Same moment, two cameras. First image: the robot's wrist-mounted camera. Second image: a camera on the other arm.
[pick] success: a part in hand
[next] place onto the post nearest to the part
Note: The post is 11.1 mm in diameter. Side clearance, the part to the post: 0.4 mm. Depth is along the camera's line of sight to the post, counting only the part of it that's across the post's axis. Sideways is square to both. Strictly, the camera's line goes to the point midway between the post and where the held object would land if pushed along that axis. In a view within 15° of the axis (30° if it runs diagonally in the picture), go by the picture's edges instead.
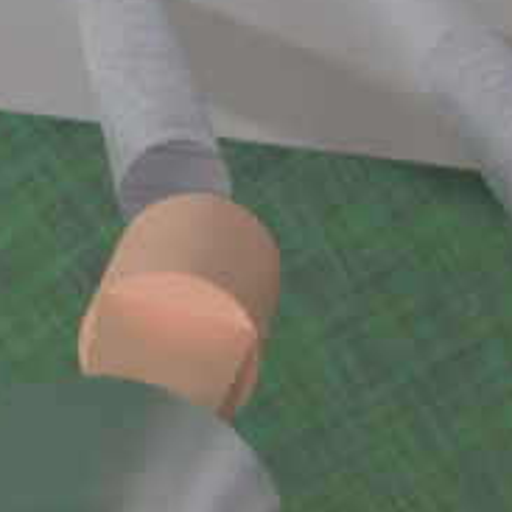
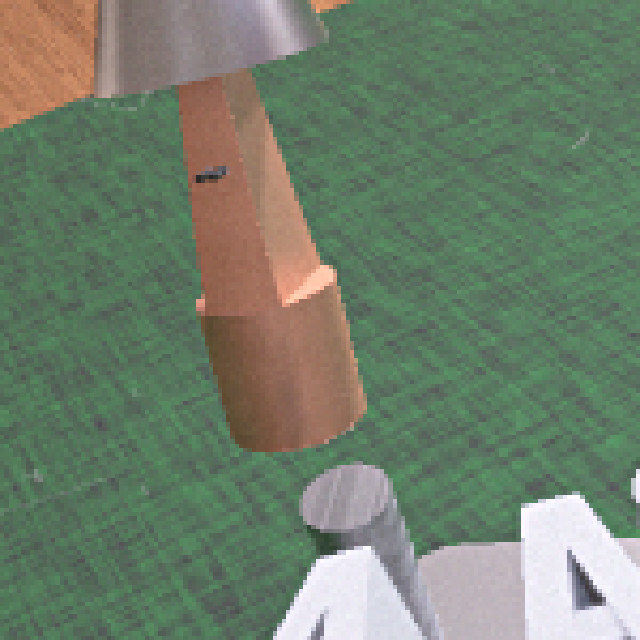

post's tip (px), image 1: (174, 193)
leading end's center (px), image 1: (197, 271)
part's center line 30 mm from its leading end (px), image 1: (136, 447)
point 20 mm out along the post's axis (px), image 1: (204, 292)
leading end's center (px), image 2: (299, 422)
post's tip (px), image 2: (345, 496)
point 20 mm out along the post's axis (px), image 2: (296, 367)
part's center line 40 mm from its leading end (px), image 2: (211, 68)
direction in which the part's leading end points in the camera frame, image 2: [0.18, 0.90, 0.40]
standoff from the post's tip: 12.8 mm
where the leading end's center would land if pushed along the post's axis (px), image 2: (330, 502)
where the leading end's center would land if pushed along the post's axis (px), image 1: (179, 210)
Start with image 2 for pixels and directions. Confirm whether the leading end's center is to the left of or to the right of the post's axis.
left
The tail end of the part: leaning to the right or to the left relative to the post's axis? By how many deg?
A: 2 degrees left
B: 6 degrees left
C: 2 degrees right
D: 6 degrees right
D
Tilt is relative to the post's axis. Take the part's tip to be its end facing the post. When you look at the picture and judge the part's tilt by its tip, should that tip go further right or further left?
The tip should go further right.
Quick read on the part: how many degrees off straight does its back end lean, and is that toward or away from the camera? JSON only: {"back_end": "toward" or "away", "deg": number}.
{"back_end": "away", "deg": 16}
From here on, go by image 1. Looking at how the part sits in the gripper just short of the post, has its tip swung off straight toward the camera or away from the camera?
Its tip has swung 6° away from the camera.
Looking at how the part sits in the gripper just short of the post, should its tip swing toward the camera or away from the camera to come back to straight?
Its tip should swing 6° toward the camera.
